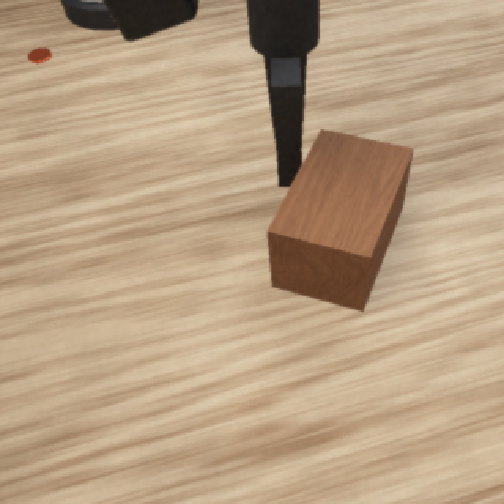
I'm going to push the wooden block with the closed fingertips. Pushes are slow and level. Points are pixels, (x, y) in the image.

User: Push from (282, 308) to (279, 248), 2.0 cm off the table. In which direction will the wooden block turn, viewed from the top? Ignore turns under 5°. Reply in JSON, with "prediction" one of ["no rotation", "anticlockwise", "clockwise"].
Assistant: {"prediction": "clockwise"}
